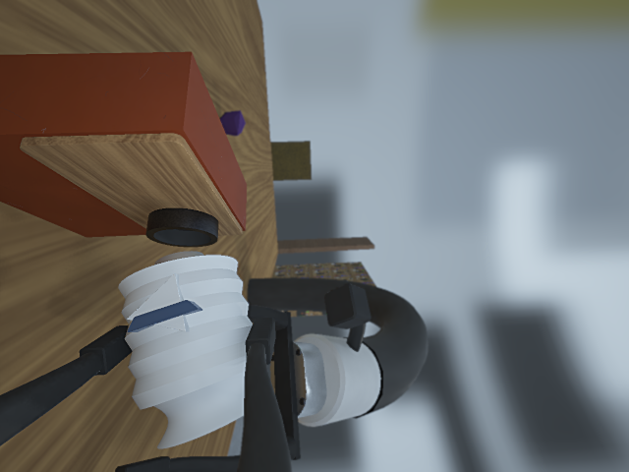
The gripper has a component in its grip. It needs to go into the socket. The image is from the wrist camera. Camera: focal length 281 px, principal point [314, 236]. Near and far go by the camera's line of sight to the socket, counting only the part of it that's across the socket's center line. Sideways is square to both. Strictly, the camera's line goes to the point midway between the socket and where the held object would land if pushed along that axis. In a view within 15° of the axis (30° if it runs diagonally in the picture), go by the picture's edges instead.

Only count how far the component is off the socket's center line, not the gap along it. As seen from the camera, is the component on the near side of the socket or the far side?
near
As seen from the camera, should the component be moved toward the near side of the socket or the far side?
far
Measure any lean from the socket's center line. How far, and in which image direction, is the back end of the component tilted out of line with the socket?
14° to the right
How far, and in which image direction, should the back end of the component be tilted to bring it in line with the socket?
14° to the left
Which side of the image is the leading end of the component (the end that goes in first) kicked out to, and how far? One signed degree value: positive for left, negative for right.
14°
